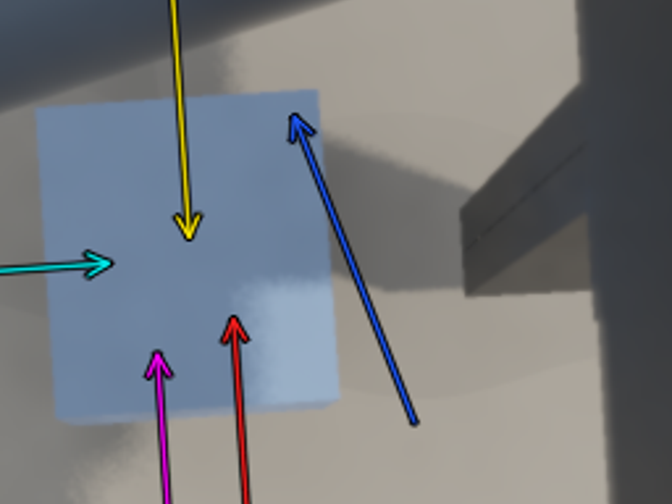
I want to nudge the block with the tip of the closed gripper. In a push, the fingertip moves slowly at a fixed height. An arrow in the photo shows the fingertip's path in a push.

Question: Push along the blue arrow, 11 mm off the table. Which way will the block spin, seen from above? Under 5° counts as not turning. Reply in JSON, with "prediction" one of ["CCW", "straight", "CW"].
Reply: {"prediction": "CCW"}
